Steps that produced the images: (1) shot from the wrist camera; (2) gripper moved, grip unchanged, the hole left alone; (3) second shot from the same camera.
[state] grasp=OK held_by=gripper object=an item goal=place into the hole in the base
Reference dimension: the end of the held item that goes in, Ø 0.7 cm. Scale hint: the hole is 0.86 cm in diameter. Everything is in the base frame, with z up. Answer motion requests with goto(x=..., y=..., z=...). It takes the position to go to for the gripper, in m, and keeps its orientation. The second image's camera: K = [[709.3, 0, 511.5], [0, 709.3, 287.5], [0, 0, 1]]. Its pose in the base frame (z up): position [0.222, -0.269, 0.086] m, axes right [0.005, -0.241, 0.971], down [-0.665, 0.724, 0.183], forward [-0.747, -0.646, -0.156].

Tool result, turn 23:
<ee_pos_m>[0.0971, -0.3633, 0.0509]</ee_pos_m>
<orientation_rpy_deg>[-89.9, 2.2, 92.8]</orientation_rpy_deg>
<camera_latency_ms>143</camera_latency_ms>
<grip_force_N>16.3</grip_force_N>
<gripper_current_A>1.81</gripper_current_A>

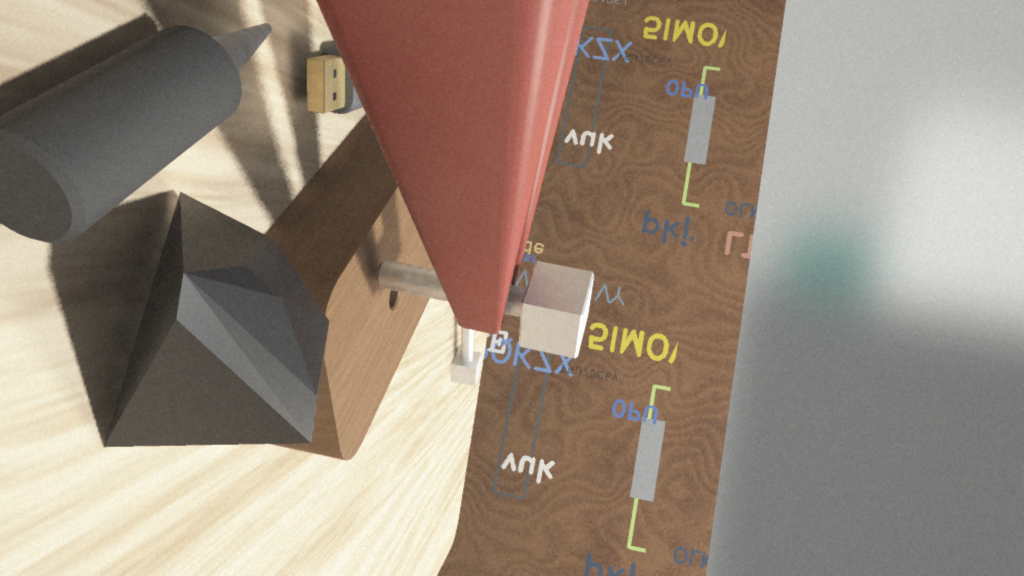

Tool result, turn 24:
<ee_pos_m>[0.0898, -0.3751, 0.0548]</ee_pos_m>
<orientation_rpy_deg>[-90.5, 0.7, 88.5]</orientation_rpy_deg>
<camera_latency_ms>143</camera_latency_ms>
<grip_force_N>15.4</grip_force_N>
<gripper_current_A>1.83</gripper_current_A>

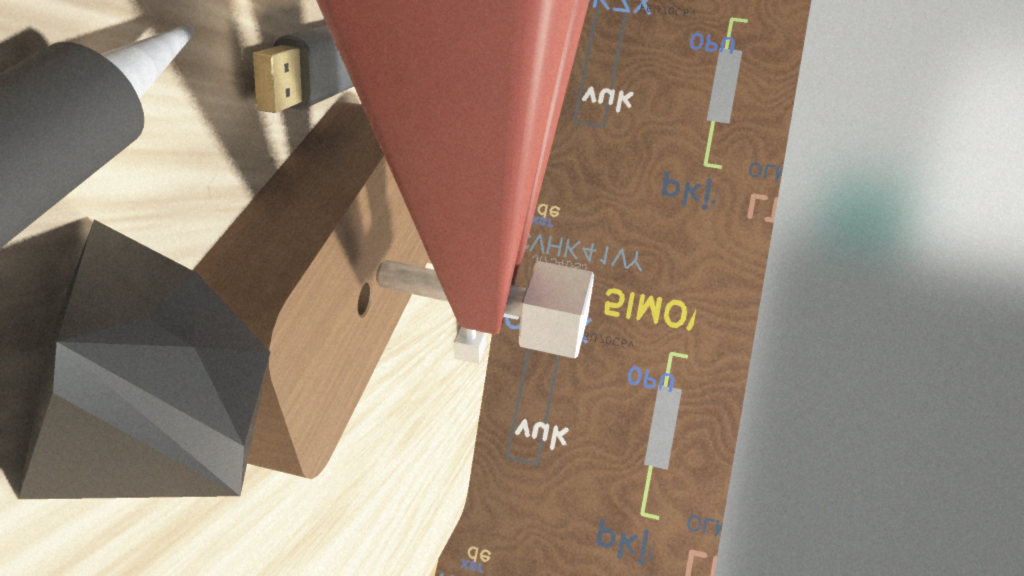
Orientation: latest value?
[-90.5, 0.7, 88.5]
